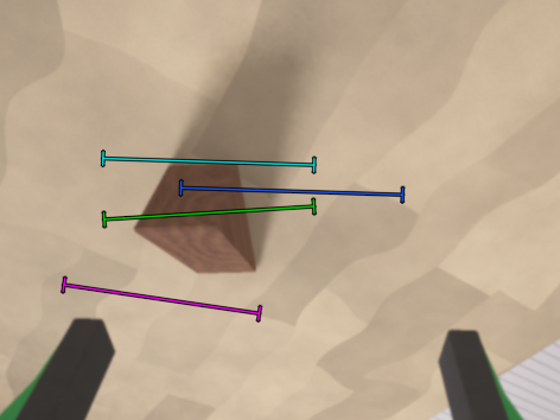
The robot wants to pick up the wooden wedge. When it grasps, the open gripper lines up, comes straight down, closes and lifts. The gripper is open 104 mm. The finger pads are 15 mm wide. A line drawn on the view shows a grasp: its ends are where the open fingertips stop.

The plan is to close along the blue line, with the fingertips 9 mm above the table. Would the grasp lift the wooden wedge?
No
